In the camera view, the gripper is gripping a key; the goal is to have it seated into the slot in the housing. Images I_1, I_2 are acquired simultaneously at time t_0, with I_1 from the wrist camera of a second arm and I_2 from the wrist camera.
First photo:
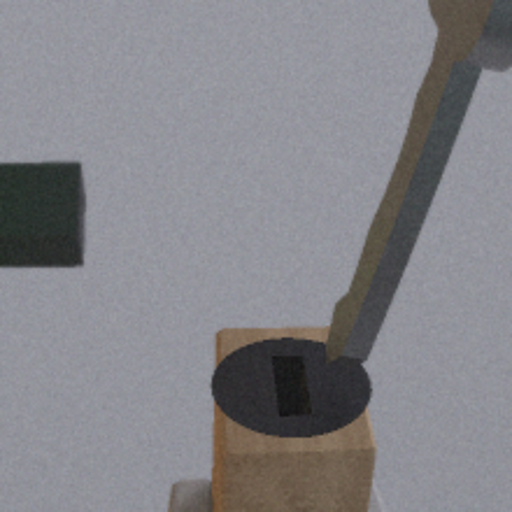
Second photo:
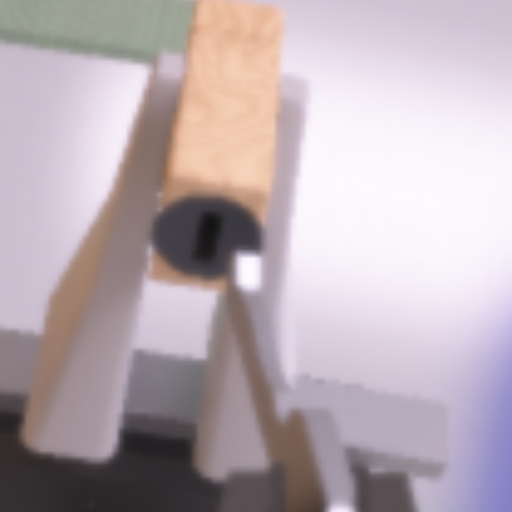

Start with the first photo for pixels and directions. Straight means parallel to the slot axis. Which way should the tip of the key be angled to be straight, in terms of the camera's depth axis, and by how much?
Away from the camera, 3°
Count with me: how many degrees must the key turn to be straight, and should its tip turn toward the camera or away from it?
3 degrees, away from the camera.
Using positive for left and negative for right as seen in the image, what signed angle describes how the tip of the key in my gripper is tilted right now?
14°
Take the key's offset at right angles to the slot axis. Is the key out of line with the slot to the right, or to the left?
right
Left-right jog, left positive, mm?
4 mm
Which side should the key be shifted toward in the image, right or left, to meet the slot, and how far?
Left, 4 mm
